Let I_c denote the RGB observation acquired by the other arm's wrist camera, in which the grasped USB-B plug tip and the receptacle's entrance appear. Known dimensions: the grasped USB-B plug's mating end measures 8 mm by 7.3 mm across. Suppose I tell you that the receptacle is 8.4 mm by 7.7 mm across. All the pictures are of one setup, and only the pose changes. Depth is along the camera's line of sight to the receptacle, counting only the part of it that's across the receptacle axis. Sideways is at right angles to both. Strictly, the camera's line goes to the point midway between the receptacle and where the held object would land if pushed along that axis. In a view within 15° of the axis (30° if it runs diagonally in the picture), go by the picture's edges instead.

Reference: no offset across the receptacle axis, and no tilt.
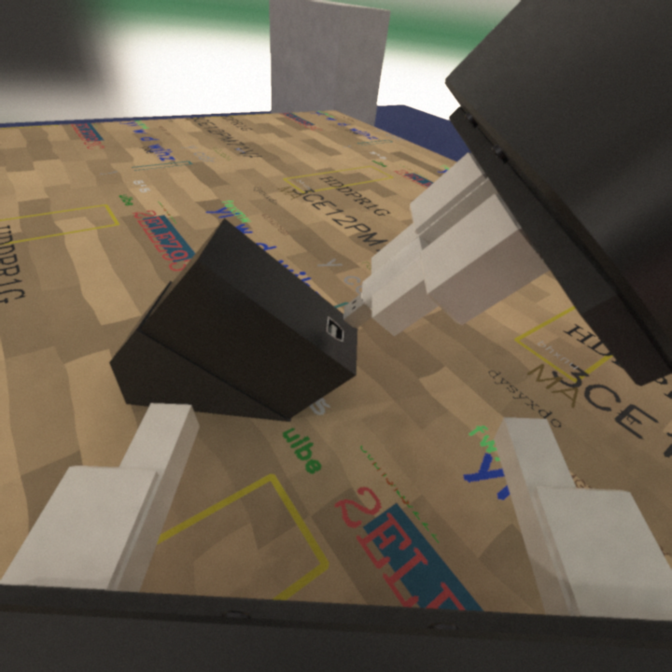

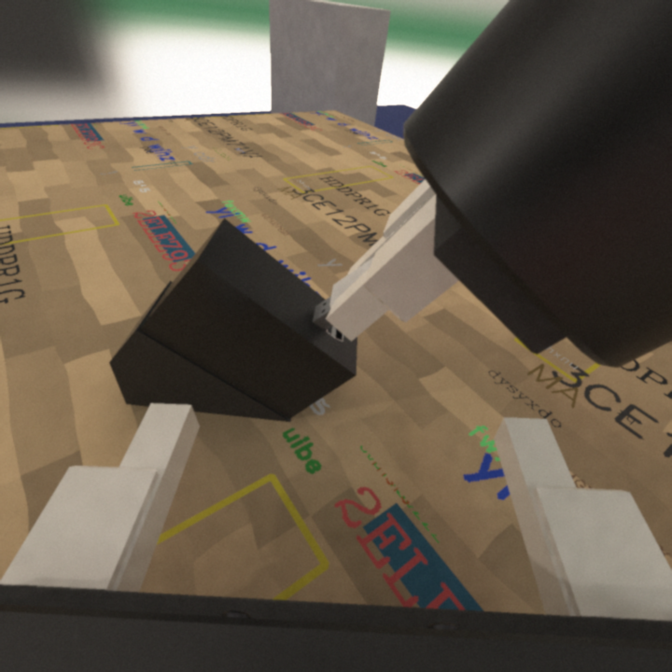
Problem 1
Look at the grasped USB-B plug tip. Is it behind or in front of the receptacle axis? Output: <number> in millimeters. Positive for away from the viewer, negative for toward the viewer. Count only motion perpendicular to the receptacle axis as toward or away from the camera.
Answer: -4.9
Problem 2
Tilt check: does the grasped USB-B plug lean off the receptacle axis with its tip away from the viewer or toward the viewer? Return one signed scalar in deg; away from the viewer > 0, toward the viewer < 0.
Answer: 6.7
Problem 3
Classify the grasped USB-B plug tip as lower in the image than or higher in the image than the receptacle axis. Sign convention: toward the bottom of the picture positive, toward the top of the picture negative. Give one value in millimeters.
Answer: -6.8
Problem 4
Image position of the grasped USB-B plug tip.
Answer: (320, 319)
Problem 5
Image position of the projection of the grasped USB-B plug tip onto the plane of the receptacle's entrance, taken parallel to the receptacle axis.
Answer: (319, 320)
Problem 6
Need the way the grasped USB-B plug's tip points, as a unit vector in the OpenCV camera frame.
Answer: [-0.70, 0.40, 0.60]
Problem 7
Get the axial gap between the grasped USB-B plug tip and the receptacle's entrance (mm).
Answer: 0.7 mm

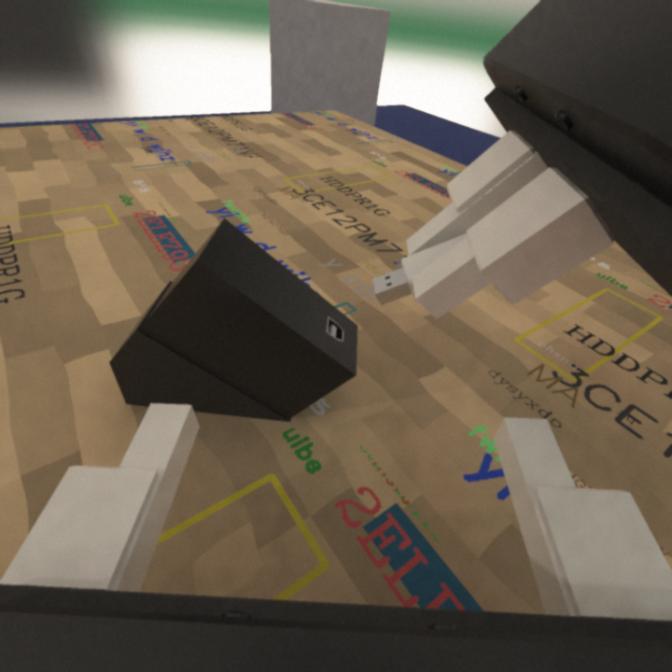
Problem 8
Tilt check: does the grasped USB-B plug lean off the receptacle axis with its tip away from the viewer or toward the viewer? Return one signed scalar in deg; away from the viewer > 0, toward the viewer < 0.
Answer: -13.7
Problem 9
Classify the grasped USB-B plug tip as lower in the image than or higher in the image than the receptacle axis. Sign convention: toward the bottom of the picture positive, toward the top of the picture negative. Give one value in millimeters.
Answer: -1.4
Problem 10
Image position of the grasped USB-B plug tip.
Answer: (376, 293)
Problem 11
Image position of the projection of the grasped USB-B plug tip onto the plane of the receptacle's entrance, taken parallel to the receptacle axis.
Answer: (333, 327)
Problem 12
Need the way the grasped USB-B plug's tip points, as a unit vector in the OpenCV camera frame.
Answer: [-0.91, 0.32, 0.27]
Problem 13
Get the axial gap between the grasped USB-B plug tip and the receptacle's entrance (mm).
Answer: 23.1 mm

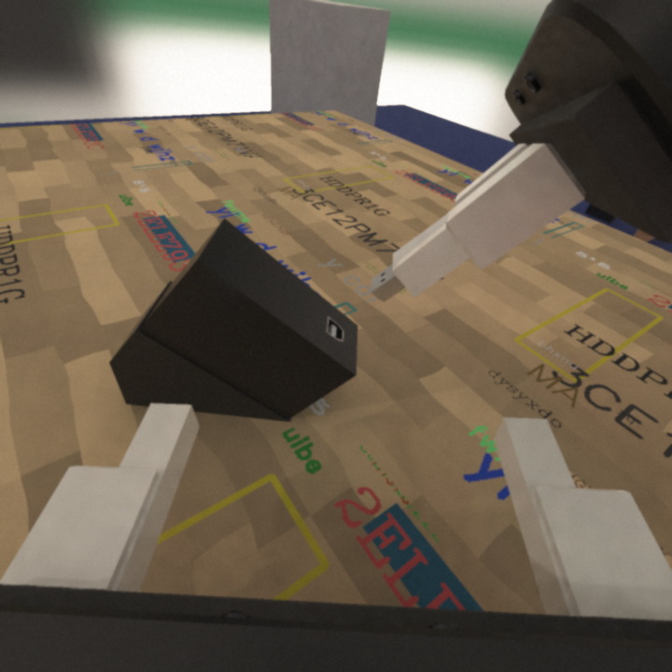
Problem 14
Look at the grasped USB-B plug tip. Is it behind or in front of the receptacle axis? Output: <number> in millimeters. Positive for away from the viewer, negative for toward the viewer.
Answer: 3.8
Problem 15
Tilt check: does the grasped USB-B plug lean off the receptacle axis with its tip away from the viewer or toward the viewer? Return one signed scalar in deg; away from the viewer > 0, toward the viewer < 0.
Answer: 1.4
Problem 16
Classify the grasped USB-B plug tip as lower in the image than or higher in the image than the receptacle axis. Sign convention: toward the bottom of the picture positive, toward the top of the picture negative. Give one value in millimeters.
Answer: -1.8
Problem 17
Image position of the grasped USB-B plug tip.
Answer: (377, 291)
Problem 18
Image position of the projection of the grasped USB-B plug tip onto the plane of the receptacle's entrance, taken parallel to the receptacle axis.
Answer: (336, 323)
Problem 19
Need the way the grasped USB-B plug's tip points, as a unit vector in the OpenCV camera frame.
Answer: [-0.71, 0.47, 0.52]
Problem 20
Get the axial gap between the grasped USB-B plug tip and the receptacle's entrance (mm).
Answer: 22.1 mm

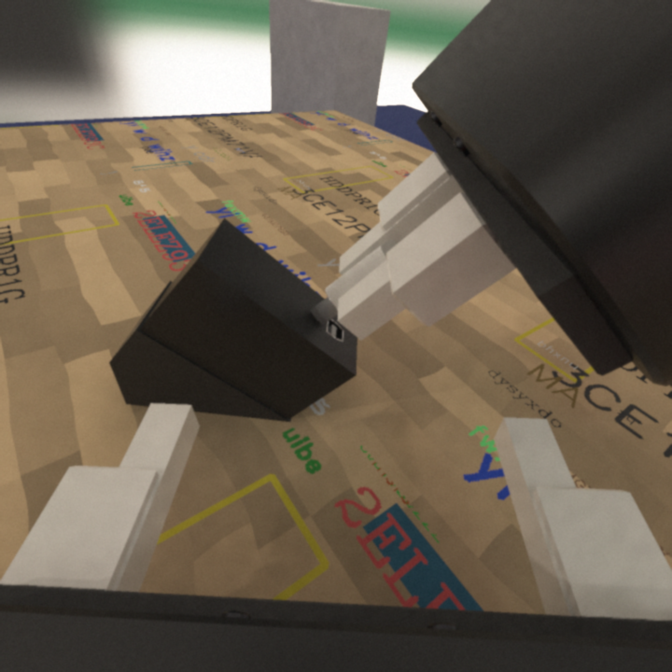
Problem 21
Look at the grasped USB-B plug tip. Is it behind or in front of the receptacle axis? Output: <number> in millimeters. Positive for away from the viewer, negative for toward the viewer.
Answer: -4.2
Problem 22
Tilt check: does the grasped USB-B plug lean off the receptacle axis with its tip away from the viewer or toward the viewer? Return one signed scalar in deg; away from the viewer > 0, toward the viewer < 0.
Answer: 6.8
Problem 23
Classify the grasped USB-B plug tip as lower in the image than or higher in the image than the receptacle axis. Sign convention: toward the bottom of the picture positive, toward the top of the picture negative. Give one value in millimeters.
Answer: -8.4
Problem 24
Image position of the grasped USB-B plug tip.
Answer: (320, 314)
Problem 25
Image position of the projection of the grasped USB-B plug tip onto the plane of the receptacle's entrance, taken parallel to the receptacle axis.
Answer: (317, 316)
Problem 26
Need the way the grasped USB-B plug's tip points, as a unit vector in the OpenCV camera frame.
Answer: [-0.67, 0.43, 0.60]
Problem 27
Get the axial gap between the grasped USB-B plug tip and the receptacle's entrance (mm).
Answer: 1.5 mm

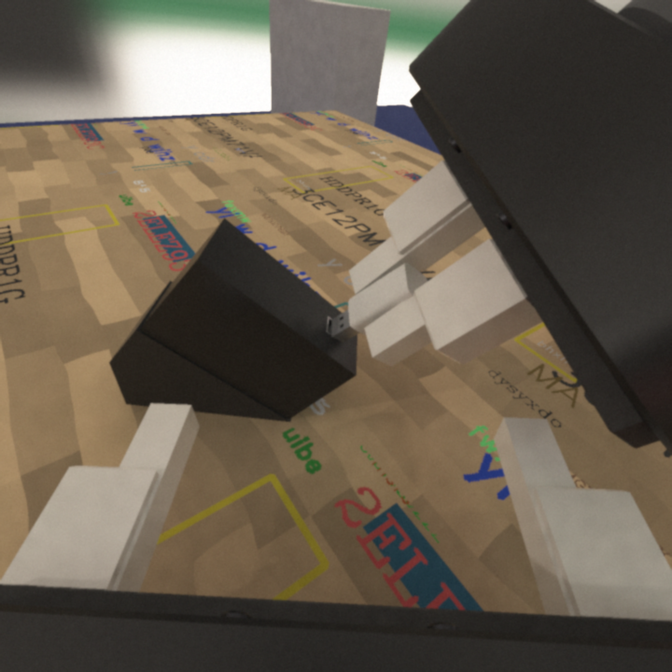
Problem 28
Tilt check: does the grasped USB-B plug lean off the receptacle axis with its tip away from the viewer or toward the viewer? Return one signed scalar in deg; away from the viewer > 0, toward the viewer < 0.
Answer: 8.2
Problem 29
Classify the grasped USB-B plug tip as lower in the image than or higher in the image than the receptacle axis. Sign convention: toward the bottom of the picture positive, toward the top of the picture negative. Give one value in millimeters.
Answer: 1.2
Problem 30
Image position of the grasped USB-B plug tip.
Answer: (338, 331)
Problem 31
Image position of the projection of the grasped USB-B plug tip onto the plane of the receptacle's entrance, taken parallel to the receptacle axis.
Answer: (336, 332)
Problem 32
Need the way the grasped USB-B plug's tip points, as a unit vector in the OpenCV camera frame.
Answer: [-0.68, 0.40, 0.62]
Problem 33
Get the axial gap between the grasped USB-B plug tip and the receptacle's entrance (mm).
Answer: 0.9 mm

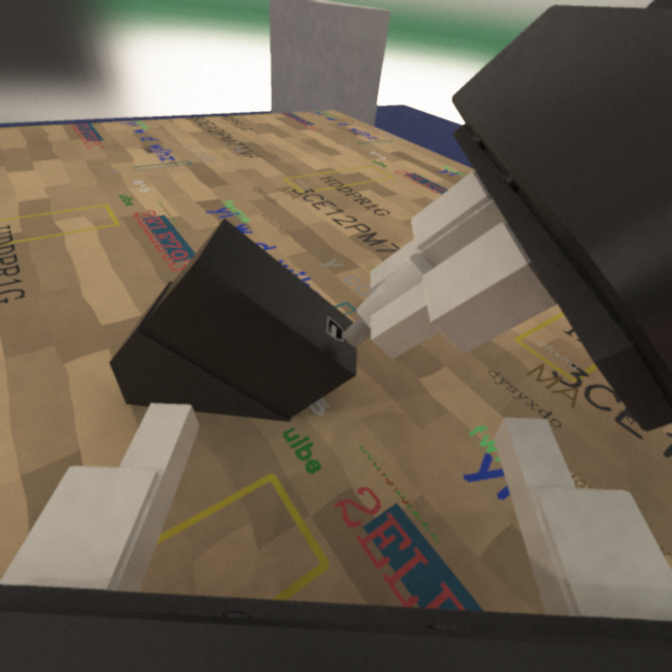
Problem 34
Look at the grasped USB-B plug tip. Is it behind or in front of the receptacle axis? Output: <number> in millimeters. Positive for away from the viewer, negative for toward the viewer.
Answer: -3.6
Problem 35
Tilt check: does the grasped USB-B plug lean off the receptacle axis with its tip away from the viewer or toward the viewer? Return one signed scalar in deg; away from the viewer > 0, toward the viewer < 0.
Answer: 1.5
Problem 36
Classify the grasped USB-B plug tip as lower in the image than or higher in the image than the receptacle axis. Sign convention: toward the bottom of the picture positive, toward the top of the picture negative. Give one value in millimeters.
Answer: 6.5
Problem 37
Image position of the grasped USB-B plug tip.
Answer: (351, 338)
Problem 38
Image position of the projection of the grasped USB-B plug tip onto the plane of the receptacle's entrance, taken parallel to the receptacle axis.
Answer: (341, 346)
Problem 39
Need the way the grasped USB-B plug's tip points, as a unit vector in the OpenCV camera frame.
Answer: [-0.61, 0.59, 0.52]
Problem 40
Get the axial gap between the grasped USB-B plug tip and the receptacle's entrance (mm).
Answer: 5.6 mm

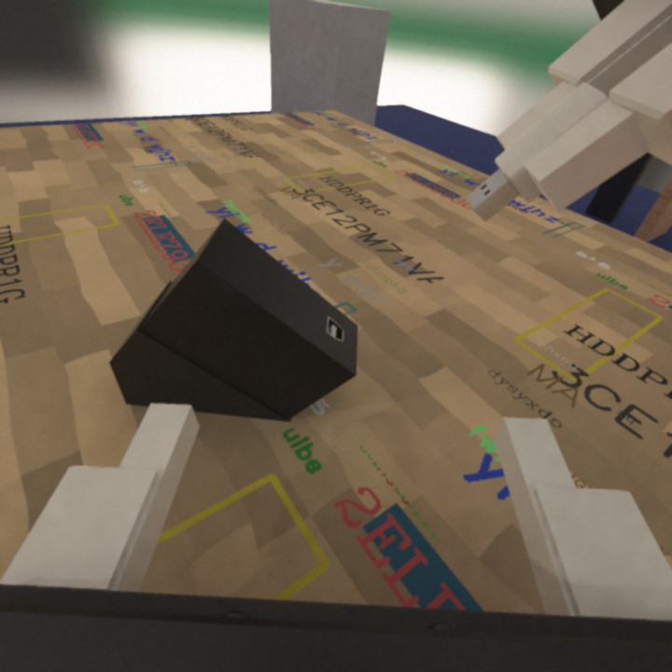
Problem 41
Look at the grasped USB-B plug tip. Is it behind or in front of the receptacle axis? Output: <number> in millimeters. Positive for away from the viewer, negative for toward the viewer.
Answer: 1.3
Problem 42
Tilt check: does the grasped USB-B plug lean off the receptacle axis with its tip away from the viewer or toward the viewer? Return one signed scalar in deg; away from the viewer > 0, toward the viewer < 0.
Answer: 1.4
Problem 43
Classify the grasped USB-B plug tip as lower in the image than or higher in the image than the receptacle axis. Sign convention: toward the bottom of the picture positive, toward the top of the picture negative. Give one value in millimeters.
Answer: -2.9
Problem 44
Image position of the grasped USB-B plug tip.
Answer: (476, 210)
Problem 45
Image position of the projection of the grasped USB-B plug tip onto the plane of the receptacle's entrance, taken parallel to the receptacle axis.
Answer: (332, 323)
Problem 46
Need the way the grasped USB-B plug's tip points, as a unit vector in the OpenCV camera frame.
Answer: [-0.66, 0.53, 0.53]
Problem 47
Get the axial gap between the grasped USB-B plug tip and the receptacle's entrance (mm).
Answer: 65.4 mm
